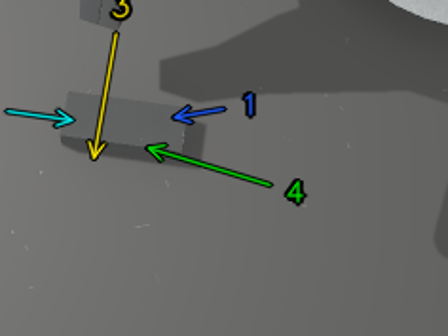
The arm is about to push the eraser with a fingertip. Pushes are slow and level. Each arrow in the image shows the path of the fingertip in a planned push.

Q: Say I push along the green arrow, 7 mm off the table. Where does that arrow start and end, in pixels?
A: From (270, 185) to (148, 148)

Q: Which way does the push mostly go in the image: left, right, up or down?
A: left

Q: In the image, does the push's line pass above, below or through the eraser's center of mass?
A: Below it

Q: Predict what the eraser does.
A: It slides, and turns clockwise by about 10° (seen from above).
